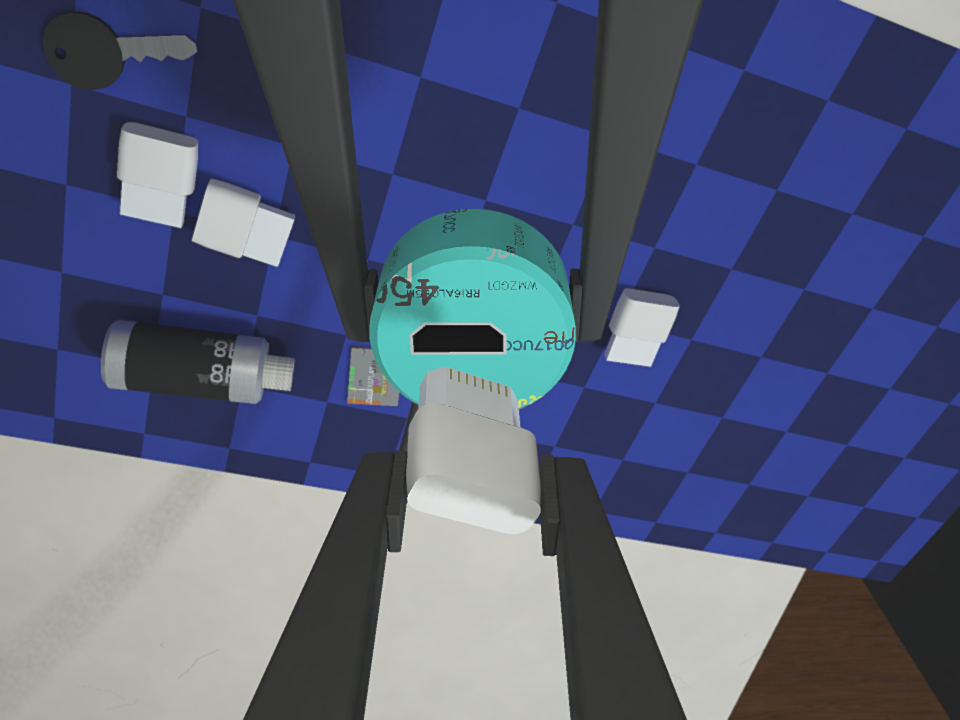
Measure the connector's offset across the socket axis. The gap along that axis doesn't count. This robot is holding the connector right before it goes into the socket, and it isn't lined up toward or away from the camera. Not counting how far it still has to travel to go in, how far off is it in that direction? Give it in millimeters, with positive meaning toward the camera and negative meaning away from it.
+3.0 mm
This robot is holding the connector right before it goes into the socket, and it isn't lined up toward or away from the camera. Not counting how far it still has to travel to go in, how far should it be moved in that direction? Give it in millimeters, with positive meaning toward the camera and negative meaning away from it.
-3.0 mm
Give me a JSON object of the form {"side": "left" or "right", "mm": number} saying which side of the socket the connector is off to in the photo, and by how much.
{"side": "right", "mm": 3.9}
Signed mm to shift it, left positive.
3.9 mm
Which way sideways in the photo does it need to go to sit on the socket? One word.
left
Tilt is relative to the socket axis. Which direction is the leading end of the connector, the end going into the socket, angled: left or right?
left
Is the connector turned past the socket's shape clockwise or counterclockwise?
clockwise
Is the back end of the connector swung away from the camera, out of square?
Yes
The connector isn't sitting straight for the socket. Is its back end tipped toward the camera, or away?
Away
